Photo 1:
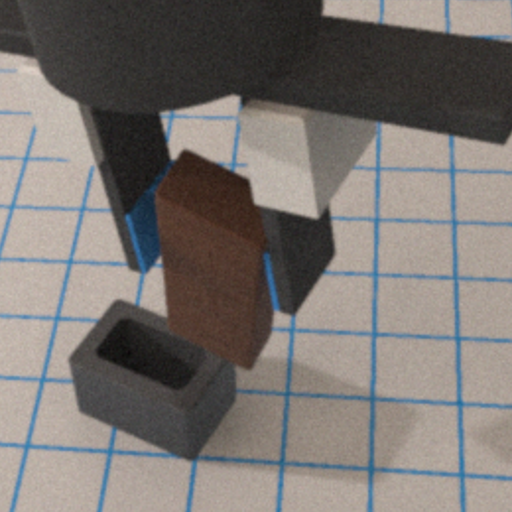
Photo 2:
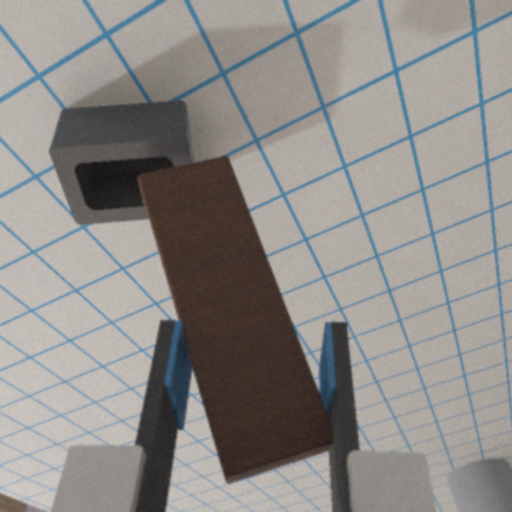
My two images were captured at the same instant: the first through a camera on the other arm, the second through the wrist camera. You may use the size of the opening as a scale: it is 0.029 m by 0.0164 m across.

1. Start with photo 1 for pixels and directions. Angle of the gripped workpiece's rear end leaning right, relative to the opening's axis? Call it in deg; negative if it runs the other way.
0
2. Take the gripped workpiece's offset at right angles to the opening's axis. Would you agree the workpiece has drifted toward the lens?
Yes
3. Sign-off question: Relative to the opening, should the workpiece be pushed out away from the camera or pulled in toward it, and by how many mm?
Out away from the camera, 4 mm
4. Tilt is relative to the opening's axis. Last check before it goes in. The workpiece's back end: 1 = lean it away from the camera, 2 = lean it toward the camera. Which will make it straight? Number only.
1
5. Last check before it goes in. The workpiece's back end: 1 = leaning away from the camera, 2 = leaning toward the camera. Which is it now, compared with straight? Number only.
2
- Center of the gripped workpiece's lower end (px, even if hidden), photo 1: (219, 331)
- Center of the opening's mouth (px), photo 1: (151, 352)
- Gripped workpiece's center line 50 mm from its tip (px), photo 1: (221, 257)
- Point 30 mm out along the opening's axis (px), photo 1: (142, 279)
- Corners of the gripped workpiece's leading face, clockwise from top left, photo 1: (190, 292), (270, 333), (249, 370), (169, 328)
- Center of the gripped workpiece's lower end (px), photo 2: (185, 180)
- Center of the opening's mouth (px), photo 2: (128, 184)
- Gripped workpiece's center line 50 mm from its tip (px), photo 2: (238, 337)
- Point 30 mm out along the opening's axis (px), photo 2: (121, 248)
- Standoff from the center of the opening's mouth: 12 mm
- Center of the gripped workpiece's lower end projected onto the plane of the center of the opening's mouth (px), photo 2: (184, 157)
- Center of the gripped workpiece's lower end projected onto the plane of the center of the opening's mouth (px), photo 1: (220, 358)
